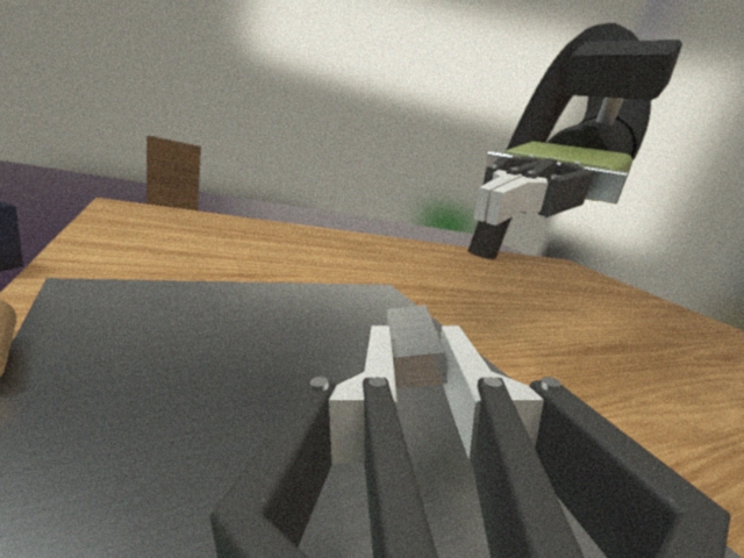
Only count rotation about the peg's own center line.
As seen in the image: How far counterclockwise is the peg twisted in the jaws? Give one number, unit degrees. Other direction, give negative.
+6.4
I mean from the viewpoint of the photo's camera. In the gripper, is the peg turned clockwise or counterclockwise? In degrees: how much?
counterclockwise, 6.4°
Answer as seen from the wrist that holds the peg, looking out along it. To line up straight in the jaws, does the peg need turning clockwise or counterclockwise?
clockwise
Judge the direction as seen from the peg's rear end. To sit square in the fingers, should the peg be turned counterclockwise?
no
